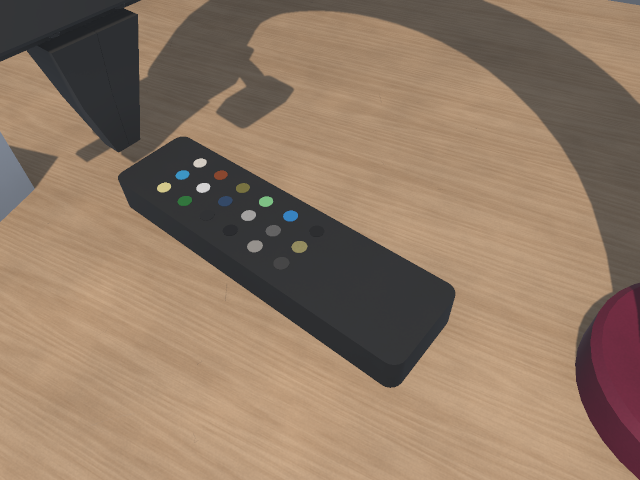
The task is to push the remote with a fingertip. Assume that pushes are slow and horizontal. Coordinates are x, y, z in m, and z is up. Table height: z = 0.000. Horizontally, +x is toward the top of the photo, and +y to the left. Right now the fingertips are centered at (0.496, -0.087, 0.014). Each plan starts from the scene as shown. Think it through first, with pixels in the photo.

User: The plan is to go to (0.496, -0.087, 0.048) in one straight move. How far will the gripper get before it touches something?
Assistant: Path of the gripper's tip: (123, 143) to (102, 91)
Height above the table: 0.014 m to 0.048 m
Nothing is in the way.
Answer: All the way

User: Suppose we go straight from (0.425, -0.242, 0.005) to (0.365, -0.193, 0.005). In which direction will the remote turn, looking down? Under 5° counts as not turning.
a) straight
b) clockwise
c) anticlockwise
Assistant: Center of mass: (269, 240)
Path: (412, 242) to (307, 356)
Looking along the push, its line passes 0.052 m left of the center of mass.
Pushing on the left turns it clockwise.
Answer: b

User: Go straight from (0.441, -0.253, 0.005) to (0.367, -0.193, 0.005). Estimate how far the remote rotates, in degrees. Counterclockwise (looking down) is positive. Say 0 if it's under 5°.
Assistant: Center of mass: (269, 240)
Path: (430, 217) to (306, 349)
Looking along the push, its line passes 0.050 m left of the center of mass.
Pushing on the left turns it clockwise.
Answer: -36

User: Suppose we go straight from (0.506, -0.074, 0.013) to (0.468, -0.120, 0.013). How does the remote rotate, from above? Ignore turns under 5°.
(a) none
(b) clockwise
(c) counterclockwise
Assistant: Center of mass: (269, 240)
Path: (107, 135) to (172, 175)
The line of the push goes through the center of mass.
That leaves almost no lever to turn it.
Answer: a

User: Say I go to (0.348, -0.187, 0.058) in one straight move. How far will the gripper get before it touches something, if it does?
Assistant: Path of the gripper's tip: (123, 143) to (279, 318)
Height above the table: 0.014 m to 0.058 m
Nothing is in the way.
Answer: All the way
